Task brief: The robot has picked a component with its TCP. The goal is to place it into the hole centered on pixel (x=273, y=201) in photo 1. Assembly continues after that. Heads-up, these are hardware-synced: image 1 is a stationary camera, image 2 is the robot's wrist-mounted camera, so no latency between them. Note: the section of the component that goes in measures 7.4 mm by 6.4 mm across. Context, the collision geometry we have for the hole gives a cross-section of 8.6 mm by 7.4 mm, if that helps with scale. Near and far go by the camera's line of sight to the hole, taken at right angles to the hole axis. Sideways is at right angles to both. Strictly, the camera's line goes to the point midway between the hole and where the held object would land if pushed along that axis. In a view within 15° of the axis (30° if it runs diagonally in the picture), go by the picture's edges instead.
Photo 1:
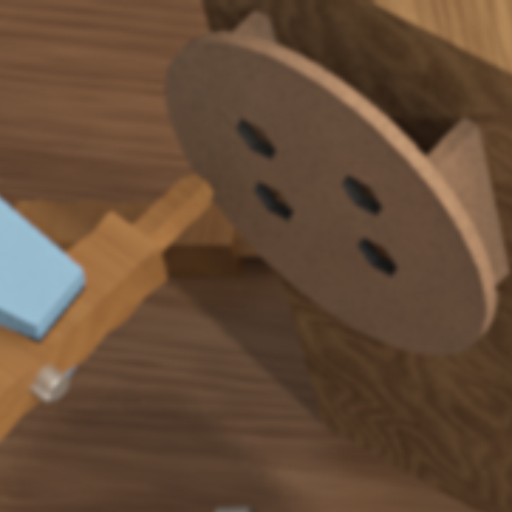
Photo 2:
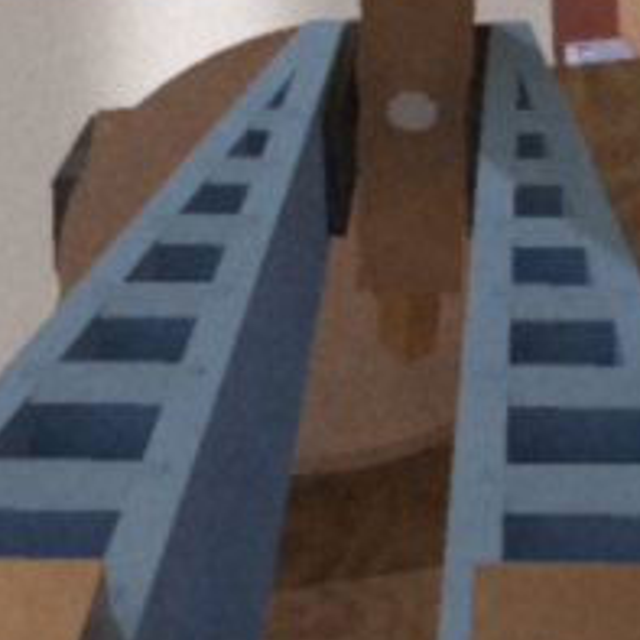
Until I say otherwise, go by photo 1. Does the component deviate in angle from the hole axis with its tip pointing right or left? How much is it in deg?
right, 1 deg

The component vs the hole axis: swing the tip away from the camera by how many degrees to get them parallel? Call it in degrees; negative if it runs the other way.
3

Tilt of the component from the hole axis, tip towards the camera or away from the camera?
towards

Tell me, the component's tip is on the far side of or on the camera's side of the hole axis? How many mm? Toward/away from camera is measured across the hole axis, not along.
far side, 7.1 mm

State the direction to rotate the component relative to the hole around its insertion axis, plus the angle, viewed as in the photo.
counterclockwise, 8°

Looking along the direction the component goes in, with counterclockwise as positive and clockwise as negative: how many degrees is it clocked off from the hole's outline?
-8°
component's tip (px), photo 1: [202, 184]
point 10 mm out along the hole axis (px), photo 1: [235, 239]
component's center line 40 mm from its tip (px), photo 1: [39, 340]
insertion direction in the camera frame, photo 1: [0.56, -0.70, 0.44]
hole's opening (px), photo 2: [403, 273]
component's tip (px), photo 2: [408, 344]
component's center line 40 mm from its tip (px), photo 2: [417, 69]
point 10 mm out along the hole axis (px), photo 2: [402, 211]
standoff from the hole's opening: 3.8 mm
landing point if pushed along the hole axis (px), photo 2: [408, 369]
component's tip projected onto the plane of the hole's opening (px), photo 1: [217, 170]

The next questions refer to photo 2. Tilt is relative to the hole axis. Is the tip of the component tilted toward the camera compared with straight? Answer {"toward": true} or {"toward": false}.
{"toward": false}
